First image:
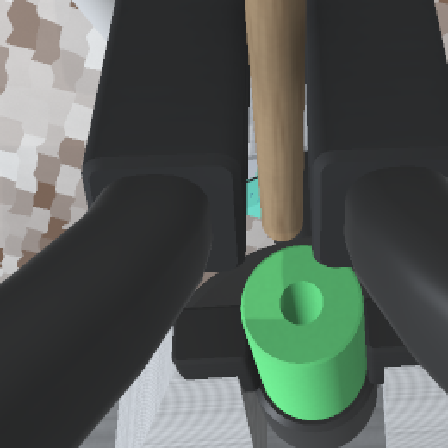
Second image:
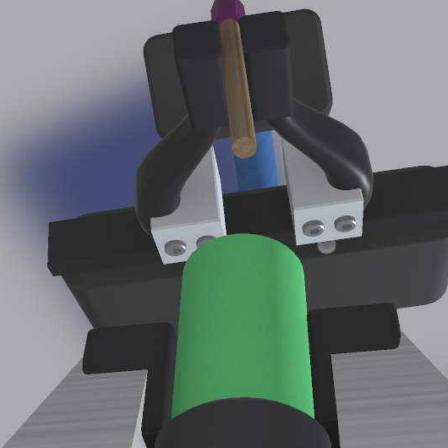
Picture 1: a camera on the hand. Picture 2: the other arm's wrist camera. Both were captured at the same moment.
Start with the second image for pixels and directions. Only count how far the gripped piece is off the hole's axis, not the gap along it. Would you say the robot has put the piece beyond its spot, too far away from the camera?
Yes
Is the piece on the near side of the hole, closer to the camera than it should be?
No
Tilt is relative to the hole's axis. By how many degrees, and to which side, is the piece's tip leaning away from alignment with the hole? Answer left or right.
4 degrees, right
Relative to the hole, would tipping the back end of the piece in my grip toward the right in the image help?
Yes
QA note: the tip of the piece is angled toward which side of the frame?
Right
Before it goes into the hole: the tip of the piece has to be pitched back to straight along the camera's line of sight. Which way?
Away from the lens
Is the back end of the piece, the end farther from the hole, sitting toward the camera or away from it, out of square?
Away from it
